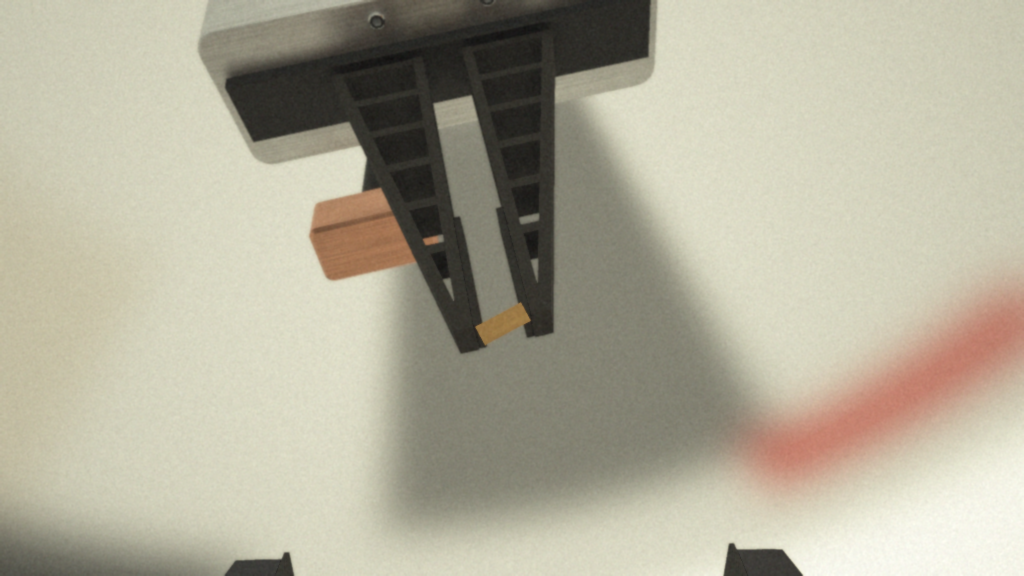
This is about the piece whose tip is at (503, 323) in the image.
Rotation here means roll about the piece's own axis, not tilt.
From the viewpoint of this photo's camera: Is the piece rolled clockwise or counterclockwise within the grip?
Counterclockwise
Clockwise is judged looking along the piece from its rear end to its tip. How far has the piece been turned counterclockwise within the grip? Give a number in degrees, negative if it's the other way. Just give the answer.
-16
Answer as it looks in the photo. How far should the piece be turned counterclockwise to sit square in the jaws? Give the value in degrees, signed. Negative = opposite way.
-16
